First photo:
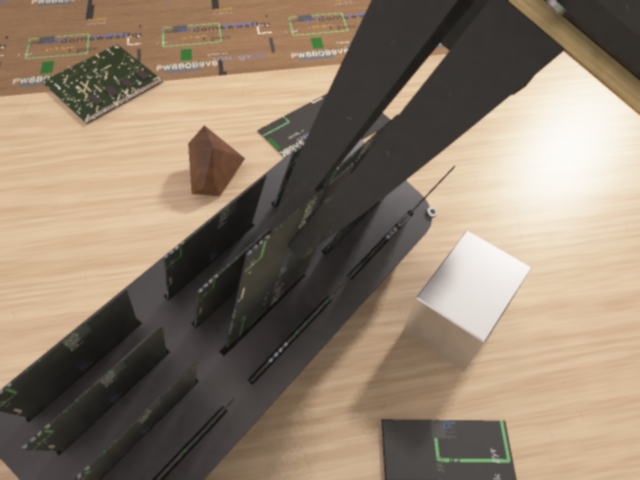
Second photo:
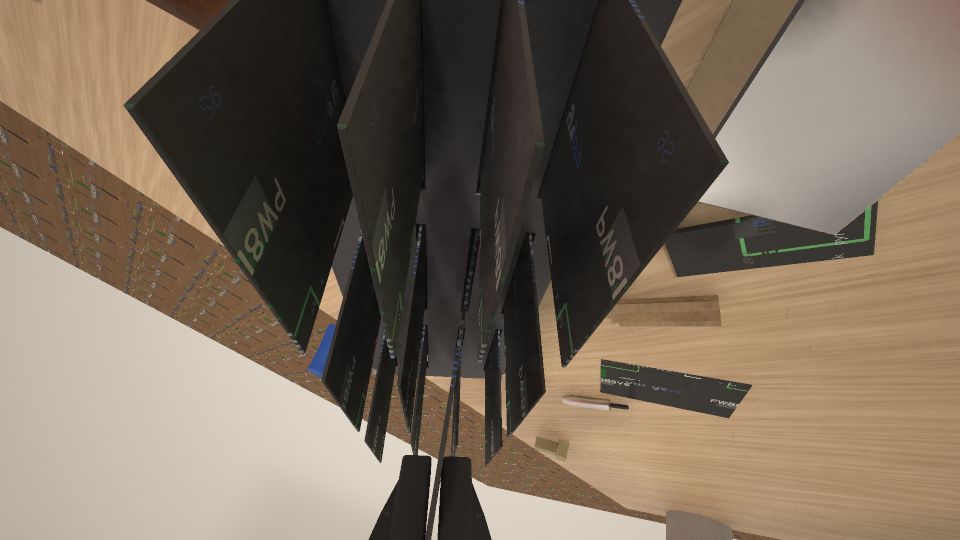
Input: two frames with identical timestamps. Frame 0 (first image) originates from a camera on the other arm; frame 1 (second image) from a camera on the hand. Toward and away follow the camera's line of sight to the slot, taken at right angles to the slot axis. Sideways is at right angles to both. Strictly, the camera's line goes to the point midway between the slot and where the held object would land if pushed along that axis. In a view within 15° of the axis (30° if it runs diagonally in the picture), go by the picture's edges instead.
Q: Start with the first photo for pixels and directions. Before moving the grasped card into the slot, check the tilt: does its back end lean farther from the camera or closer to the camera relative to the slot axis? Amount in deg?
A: farther, 7°

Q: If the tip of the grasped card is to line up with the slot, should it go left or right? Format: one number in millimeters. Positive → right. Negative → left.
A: 0

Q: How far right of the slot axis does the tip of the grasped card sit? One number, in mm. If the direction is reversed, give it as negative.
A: 0

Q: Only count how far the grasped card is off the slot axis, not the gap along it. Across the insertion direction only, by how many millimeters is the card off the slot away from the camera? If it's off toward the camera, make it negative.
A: +1 mm

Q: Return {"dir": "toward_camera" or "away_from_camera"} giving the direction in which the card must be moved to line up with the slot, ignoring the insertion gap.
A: {"dir": "toward_camera"}

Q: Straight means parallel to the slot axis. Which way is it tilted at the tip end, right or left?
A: right

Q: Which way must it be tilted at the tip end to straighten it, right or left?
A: left
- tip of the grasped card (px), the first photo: [268, 307]
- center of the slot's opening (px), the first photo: [264, 311]
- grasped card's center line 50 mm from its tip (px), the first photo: [286, 256]
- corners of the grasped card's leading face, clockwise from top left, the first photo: [228, 344], [302, 273], [303, 274], [229, 345]
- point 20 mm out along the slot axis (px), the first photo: [271, 299]
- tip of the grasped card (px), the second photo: [469, 282]
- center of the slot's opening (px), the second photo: [469, 276]
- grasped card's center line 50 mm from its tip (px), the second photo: [448, 416]
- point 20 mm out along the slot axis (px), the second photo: [467, 323]
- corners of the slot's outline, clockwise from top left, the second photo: [472, 228], [480, 229], [467, 312], [461, 311]
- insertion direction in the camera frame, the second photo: [0.02, -0.81, 0.59]
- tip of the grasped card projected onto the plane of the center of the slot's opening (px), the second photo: [469, 274]
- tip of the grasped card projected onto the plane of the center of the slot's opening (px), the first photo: [266, 309]
